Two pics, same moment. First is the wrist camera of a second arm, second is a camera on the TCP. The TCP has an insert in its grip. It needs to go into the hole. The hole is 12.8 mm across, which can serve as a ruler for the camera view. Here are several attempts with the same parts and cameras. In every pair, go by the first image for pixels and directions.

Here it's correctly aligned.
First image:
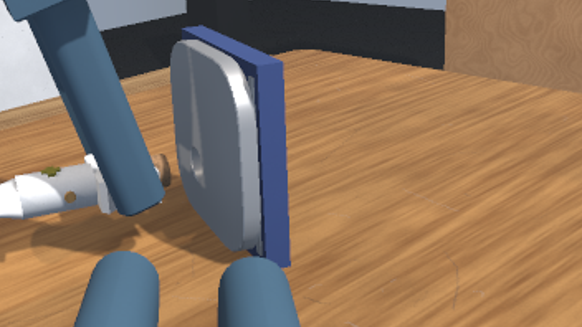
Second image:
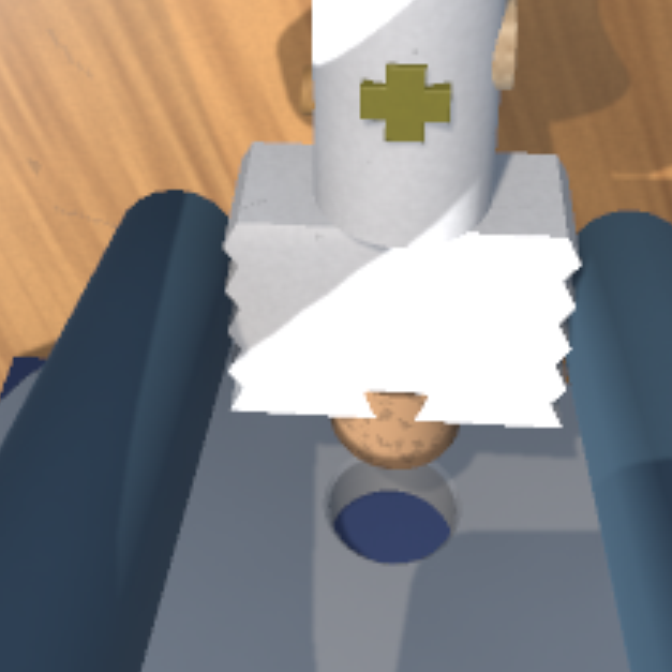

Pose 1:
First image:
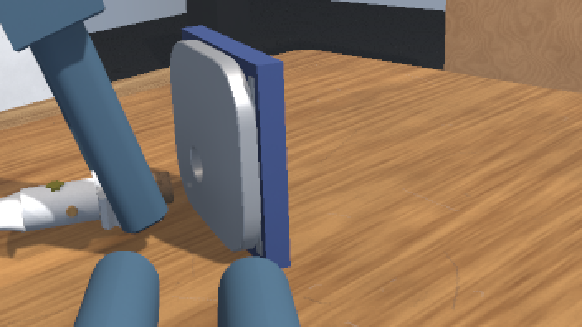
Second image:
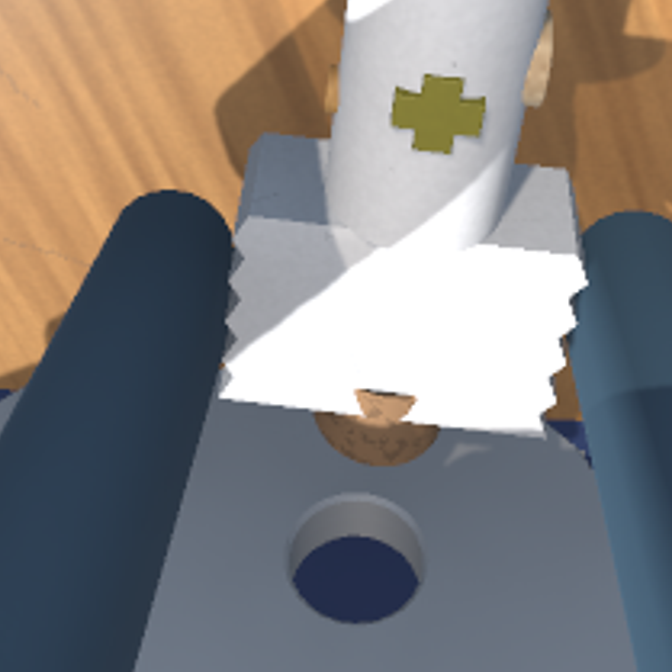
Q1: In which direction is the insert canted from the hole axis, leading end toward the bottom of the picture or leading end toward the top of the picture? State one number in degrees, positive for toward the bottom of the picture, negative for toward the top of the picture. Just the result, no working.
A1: 2

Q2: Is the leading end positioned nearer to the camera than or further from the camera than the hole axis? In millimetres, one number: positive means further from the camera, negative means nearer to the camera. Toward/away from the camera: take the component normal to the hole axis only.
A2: 4.4

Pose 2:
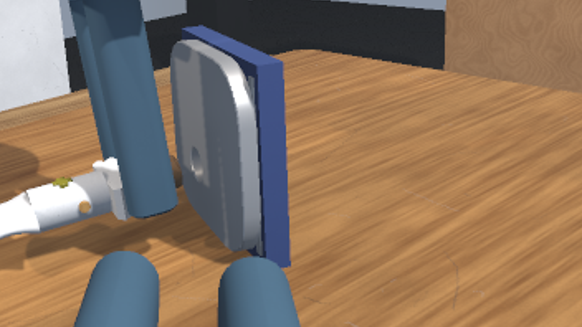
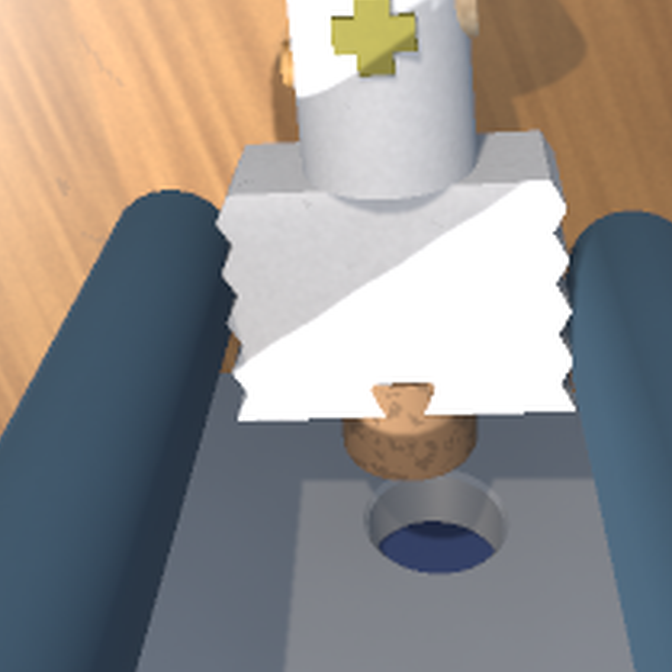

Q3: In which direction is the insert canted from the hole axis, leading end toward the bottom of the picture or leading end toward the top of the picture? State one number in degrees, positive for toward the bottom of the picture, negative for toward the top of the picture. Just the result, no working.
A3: -5

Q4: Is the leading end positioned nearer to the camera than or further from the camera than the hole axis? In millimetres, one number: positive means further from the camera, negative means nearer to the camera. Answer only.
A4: -2.1

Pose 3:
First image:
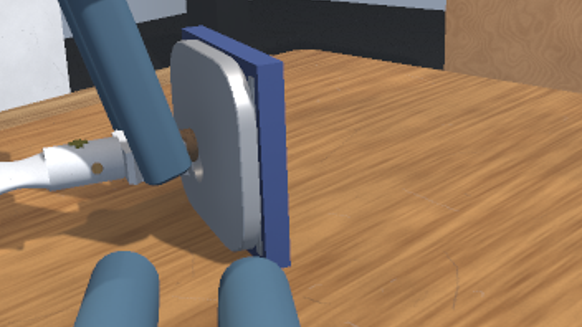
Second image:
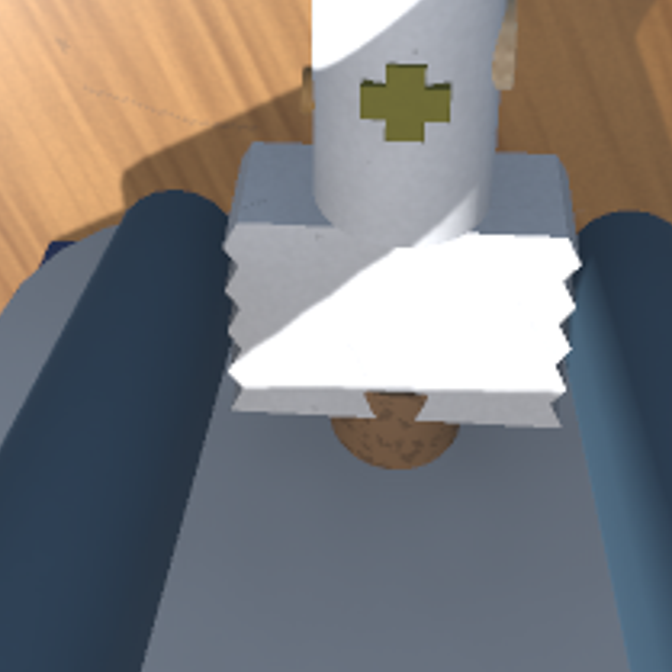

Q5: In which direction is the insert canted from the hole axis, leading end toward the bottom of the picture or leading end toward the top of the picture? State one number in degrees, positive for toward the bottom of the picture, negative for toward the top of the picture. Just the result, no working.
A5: 1

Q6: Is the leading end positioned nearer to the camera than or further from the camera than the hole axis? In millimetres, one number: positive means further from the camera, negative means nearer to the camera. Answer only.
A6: -4.0
